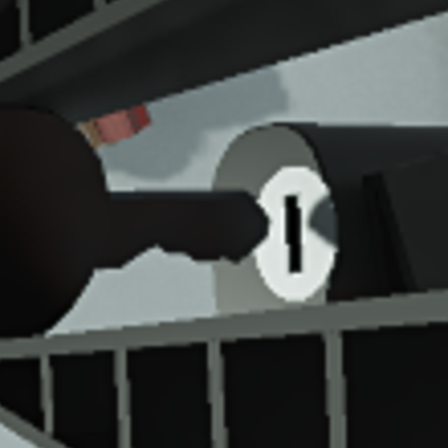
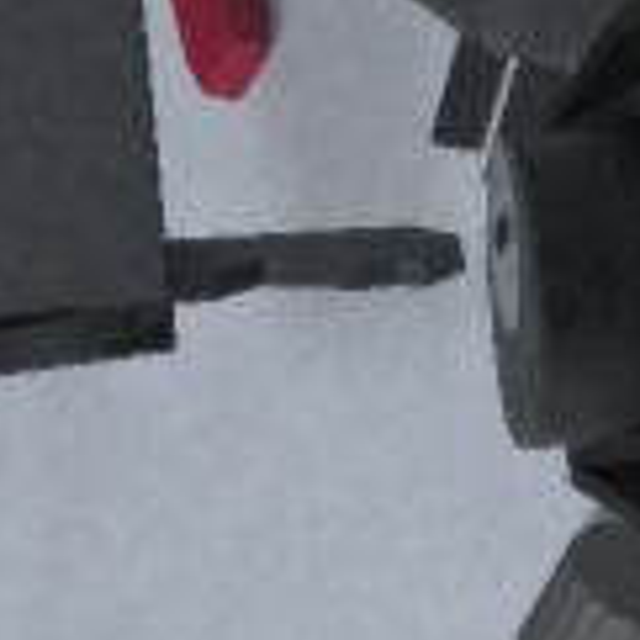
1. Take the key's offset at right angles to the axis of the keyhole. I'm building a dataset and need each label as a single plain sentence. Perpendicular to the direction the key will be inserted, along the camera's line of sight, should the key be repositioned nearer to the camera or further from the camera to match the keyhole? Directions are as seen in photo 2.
It should be repositioned nearer to the camera.

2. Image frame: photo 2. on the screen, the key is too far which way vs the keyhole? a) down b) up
a

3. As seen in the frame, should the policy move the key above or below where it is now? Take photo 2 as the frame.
Above

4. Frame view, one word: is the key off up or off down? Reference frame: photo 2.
down
